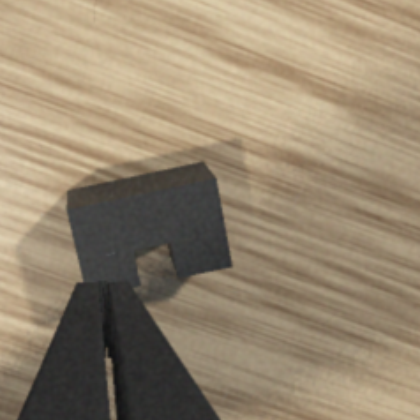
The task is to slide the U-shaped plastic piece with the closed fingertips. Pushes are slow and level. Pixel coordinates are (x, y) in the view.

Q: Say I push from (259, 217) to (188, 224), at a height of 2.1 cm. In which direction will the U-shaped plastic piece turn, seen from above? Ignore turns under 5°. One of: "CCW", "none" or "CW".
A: none
